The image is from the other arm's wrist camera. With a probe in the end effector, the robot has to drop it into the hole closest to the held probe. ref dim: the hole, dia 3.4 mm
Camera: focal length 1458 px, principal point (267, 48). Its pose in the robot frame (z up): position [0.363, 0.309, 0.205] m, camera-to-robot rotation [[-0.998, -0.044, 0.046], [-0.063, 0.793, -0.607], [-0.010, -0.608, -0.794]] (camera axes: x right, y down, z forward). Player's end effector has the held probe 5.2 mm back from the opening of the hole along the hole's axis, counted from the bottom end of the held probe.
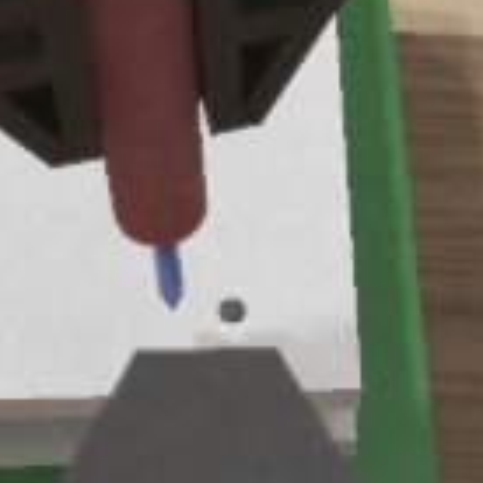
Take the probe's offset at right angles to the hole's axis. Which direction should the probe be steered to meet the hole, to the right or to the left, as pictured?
It should be steered to the right.
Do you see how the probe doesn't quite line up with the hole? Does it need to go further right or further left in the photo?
It needs to go further right.
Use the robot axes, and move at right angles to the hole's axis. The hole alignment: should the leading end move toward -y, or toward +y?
-y
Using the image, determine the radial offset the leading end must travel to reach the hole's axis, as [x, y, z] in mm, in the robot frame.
[-6.4, -3.0, 0.0]
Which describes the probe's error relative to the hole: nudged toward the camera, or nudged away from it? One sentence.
It's nudged toward the camera.
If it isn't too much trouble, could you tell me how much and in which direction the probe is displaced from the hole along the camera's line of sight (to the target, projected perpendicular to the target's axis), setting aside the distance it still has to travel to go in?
2 mm toward the camera
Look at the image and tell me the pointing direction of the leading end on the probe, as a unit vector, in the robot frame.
[0.00, 0.00, -1.00]
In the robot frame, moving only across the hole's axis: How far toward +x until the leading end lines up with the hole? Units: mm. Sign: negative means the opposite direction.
-6
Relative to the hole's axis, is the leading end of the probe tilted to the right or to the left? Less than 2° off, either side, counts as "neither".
neither
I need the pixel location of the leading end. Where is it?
(173, 309)
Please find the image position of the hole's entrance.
(232, 310)
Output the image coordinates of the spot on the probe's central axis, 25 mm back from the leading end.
(158, 196)
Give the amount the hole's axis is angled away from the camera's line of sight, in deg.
27.3
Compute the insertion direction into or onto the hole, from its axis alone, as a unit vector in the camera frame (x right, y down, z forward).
[0.01, 0.61, 0.79]
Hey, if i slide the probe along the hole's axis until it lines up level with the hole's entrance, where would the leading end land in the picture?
(176, 330)
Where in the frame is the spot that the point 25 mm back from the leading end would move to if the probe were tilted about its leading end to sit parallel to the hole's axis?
(158, 196)
